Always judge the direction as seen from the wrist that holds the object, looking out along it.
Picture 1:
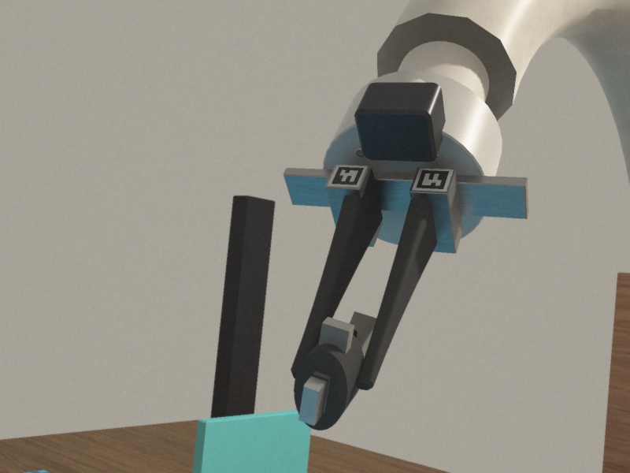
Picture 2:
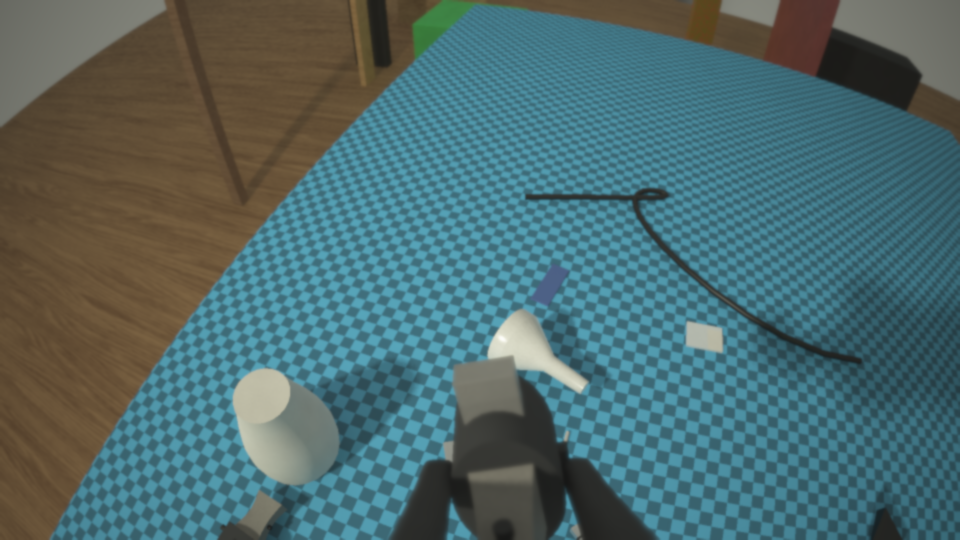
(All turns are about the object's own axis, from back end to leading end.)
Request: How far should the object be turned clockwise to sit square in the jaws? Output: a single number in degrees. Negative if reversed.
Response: 12
